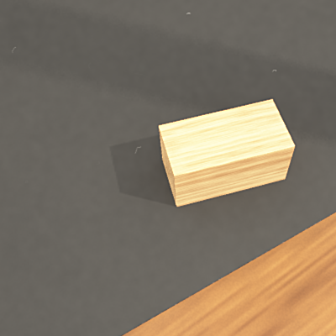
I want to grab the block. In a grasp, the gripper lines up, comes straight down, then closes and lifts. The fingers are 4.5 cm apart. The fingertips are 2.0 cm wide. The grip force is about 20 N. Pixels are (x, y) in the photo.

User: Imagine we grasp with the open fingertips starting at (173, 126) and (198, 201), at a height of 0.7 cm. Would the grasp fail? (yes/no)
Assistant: no
